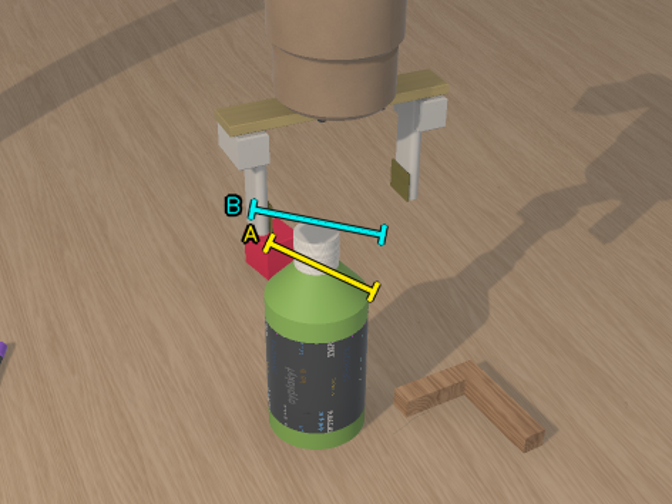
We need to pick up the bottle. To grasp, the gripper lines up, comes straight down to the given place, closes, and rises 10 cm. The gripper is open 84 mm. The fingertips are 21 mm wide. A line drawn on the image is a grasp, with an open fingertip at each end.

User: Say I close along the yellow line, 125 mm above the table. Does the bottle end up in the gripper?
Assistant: Yes
